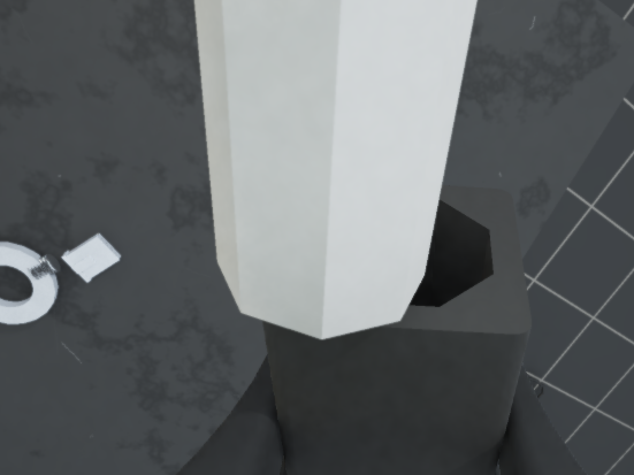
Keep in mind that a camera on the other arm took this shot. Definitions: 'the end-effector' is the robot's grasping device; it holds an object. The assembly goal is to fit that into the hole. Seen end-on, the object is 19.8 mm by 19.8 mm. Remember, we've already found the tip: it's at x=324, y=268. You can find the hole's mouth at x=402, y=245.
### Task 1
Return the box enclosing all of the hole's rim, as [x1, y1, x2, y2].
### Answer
[308, 195, 492, 306]

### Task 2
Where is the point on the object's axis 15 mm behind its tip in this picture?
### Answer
x=331, y=135

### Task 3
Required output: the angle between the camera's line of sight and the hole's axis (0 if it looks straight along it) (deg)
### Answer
53.8

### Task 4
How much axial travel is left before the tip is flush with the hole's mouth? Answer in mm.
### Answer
3 mm

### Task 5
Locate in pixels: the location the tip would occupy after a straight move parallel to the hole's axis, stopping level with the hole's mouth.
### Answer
x=325, y=291

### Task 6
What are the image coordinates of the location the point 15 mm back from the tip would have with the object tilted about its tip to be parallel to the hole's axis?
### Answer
x=315, y=135

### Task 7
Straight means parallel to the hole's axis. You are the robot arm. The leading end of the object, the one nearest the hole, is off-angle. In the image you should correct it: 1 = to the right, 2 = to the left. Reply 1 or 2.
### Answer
1

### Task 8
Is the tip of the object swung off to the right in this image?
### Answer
No.

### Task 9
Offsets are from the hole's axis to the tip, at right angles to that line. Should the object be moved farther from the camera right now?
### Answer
Yes

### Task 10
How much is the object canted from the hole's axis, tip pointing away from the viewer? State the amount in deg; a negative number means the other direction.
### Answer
-0.7
